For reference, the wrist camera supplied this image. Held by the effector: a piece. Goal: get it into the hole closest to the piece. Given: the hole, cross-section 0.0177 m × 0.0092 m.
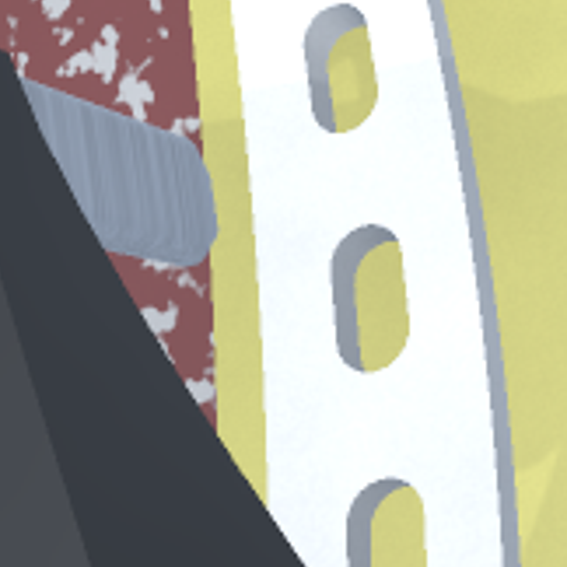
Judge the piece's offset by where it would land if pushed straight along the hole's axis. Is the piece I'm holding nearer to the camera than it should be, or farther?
It's farther than it should be.
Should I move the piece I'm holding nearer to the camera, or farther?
I should move it nearer.
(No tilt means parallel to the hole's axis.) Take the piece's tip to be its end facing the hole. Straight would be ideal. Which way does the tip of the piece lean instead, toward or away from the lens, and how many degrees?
Away from the lens, 6°
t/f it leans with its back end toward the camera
true
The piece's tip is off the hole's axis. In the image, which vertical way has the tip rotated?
Up
